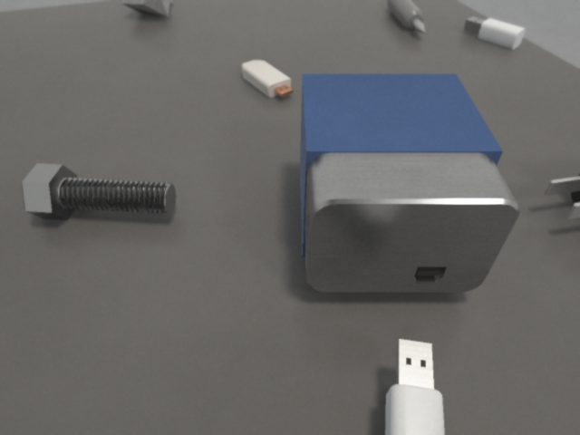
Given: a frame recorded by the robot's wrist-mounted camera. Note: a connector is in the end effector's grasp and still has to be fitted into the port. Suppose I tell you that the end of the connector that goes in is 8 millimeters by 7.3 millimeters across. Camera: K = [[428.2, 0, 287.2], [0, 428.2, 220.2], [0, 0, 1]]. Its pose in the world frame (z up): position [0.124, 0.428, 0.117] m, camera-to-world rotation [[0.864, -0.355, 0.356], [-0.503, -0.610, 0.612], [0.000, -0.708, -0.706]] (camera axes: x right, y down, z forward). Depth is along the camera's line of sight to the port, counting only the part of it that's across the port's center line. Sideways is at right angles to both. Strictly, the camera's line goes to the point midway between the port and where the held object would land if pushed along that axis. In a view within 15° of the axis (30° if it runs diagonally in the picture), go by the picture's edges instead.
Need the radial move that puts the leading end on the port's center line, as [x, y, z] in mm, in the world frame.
[8.4, -4.9, 0.1]
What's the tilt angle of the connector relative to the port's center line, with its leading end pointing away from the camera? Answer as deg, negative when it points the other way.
-3.2
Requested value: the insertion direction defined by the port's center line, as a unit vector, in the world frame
[0.50, 0.86, 0.00]
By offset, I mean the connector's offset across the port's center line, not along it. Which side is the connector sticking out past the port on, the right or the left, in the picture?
left
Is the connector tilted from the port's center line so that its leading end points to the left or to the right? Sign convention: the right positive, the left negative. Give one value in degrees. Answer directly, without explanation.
10.9
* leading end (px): (412, 345)
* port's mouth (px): (429, 275)
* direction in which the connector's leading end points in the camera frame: [0.16, -0.77, 0.61]
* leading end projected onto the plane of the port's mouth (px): (396, 275)
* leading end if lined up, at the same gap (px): (449, 345)
